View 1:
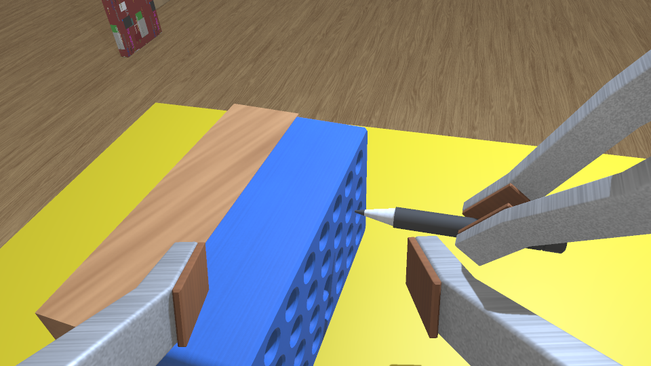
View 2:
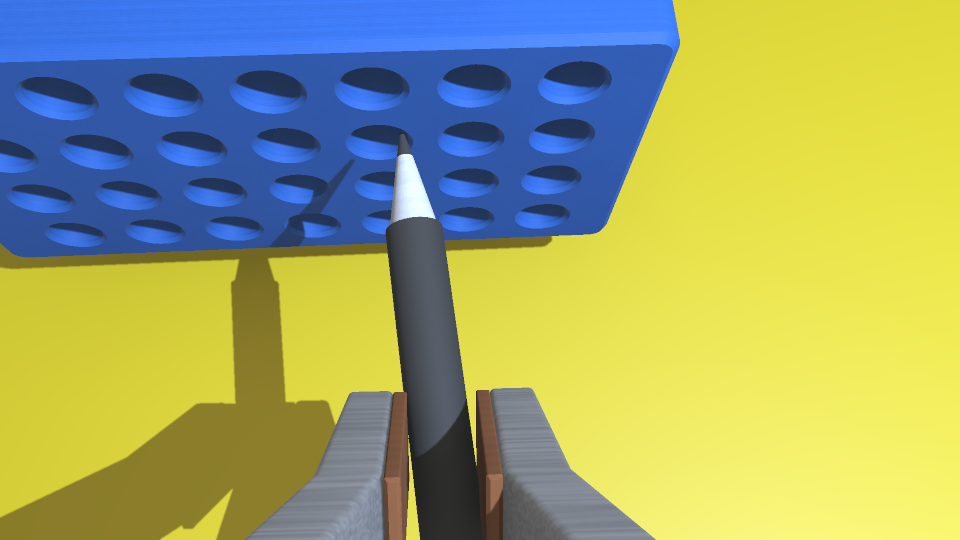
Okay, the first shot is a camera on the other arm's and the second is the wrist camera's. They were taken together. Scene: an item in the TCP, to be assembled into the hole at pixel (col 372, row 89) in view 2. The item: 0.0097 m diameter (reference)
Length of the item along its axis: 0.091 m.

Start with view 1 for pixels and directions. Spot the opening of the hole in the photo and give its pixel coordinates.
(337, 208)
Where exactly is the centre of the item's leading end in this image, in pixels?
(354, 211)
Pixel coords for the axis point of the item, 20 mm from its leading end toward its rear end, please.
(397, 217)
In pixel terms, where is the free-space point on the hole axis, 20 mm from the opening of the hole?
(380, 217)
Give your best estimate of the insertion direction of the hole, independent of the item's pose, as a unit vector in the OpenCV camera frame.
[-0.94, -0.18, 0.28]
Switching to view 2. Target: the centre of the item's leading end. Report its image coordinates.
(402, 135)
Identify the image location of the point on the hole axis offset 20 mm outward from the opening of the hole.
(374, 191)
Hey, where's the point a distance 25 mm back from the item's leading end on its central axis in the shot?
(418, 264)
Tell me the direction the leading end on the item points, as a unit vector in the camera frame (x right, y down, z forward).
[-0.14, -0.92, 0.37]
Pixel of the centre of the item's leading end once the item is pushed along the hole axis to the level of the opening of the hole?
(400, 102)
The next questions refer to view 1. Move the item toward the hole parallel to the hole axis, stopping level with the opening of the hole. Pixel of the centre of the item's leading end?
(340, 208)
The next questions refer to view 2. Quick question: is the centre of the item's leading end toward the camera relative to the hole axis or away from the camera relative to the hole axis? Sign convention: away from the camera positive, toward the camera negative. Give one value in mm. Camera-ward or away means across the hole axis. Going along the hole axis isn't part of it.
4.1
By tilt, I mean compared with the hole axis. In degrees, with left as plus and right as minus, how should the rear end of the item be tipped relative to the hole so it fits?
+5°
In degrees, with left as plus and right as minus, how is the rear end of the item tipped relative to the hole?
-5°
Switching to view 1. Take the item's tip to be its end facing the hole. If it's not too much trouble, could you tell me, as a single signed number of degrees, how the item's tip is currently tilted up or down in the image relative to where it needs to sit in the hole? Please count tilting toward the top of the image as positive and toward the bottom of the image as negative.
-3°
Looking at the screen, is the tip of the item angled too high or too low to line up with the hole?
Too low
